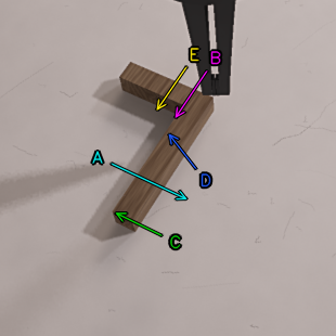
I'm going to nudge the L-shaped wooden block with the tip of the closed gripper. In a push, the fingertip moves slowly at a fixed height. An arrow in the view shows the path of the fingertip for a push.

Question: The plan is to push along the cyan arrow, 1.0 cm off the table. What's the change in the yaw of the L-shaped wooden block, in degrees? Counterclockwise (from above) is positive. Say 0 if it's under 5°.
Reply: 34
